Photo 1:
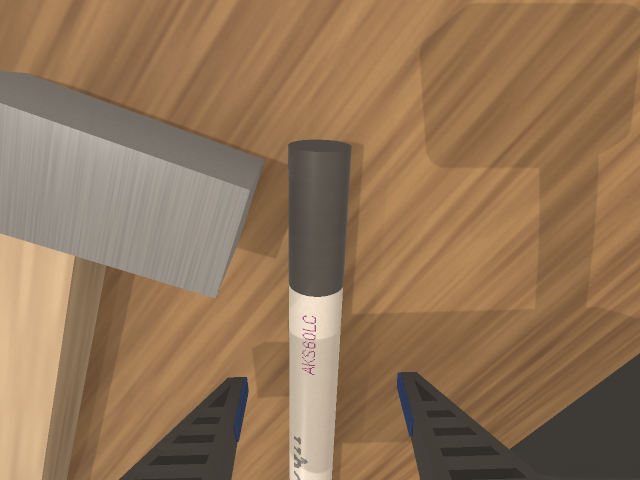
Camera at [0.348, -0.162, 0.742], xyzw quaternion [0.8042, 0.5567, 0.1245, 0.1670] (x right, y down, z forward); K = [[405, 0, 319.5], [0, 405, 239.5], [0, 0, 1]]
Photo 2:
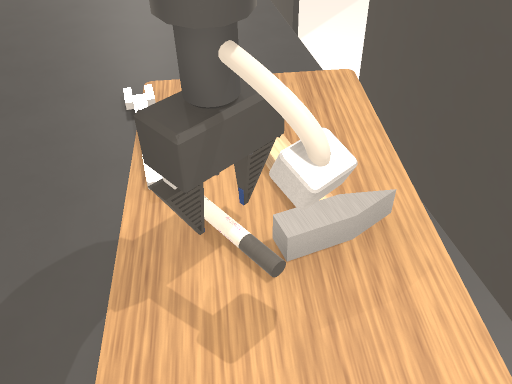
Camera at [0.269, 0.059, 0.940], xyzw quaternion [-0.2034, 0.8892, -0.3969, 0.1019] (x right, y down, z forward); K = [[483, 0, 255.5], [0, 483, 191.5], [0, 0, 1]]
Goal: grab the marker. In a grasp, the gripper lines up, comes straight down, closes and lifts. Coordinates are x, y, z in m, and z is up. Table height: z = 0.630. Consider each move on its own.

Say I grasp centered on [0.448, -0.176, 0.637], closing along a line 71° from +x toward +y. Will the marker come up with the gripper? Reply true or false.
false

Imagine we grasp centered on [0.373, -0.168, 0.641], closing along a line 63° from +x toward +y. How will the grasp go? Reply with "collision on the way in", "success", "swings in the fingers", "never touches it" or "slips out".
collision on the way in

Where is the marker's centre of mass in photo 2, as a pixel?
[223, 223]

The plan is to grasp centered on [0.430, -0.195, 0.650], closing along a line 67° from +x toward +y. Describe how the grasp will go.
The fingers miss it, and close on air.

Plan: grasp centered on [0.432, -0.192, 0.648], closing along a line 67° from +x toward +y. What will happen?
The fingers miss it, and close on air.

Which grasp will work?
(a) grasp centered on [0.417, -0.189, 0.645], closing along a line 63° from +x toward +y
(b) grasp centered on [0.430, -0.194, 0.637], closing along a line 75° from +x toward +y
(b)
